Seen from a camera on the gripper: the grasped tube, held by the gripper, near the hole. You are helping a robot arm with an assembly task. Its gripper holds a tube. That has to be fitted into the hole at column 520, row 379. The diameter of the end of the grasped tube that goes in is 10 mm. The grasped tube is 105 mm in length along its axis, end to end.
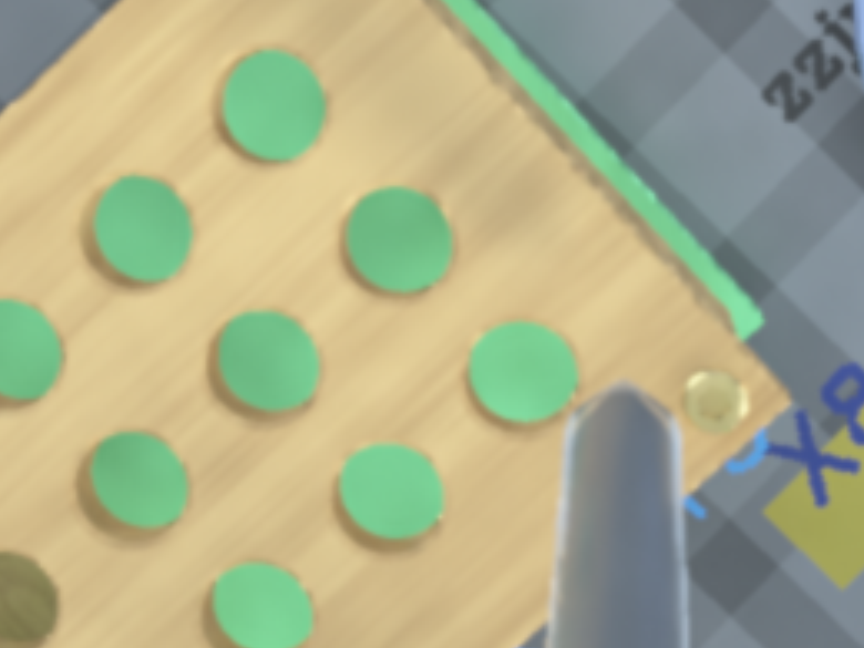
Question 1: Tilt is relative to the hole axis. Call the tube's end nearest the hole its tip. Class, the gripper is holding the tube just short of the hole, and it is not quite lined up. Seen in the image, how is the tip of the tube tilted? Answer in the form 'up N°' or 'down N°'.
up 17°
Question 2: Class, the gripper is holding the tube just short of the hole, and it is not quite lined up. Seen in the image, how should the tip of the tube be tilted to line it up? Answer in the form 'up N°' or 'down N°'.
down 17°
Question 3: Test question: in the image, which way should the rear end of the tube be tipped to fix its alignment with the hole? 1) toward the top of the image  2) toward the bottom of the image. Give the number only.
1
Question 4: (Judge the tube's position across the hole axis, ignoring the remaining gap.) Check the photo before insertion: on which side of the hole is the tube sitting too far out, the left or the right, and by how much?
The right, 10.3 mm
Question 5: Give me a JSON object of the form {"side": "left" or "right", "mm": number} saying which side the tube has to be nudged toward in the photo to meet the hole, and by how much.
{"side": "left", "mm": 10.3}
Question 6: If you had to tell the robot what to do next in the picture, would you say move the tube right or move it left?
I'd say move it left.
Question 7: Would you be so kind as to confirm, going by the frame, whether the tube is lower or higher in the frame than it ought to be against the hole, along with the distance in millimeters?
Higher, 1.7 mm
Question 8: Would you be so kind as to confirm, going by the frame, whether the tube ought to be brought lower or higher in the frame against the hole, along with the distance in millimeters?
Lower, 1.7 mm
